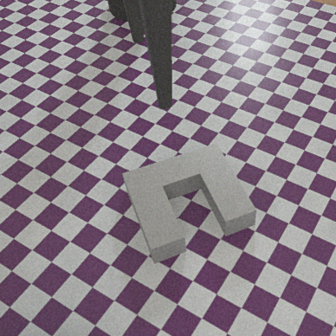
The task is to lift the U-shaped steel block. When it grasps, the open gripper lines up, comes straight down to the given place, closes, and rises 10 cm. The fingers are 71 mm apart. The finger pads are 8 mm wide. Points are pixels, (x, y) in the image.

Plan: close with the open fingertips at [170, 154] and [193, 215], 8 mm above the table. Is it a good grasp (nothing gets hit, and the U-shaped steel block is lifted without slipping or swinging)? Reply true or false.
true
